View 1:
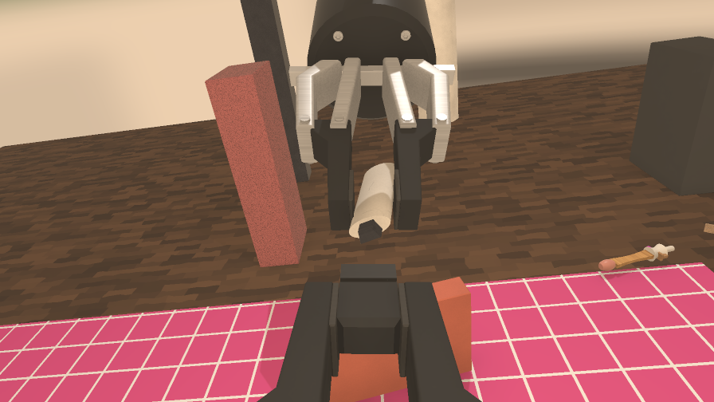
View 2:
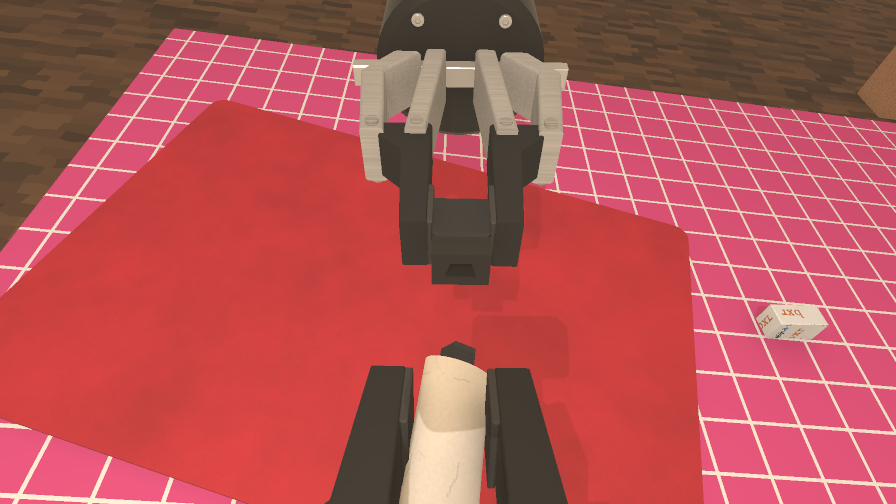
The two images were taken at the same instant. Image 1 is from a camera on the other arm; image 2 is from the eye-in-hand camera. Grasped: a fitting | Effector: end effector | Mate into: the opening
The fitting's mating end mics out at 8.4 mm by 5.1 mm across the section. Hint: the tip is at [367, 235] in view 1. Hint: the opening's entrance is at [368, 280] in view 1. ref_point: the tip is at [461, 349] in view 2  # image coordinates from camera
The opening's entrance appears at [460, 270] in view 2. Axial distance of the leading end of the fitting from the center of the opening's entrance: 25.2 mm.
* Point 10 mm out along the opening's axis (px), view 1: [368, 261]
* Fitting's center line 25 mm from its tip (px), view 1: [374, 201]
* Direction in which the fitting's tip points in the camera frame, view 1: [-0.13, 0.48, -0.86]
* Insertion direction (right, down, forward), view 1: [-0.02, 0.48, -0.88]
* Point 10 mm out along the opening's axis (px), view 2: [460, 299]
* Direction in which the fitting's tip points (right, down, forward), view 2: [0.13, -0.73, 0.67]
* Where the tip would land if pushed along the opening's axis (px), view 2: [460, 270]
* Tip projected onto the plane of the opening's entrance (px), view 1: [368, 280]
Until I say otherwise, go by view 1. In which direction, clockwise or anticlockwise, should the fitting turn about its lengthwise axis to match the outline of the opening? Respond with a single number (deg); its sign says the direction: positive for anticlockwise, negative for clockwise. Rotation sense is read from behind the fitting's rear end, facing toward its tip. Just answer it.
+26
